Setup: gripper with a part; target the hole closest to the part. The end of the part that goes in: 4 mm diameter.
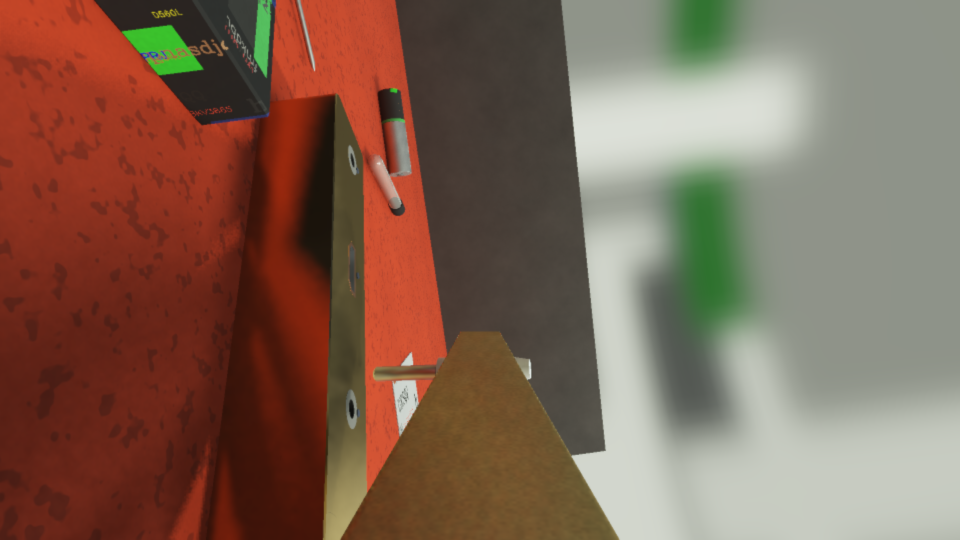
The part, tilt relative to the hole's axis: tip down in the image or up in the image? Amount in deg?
6 degrees up
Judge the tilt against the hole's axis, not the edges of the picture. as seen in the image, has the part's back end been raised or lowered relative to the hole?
it's been lowered.
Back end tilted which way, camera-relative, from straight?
Toward the camera.
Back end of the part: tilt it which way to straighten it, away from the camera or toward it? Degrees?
Away from the camera, 9°
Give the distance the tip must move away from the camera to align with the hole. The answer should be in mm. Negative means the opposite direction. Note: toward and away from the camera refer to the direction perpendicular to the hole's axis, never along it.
-11.1
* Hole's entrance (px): x=351, y=409
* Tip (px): x=374, y=374
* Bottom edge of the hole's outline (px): x=352, y=418
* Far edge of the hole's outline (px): x=354, y=408
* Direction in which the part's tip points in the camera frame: [-0.98, 0.07, 0.16]
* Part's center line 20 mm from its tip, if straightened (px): x=448, y=364
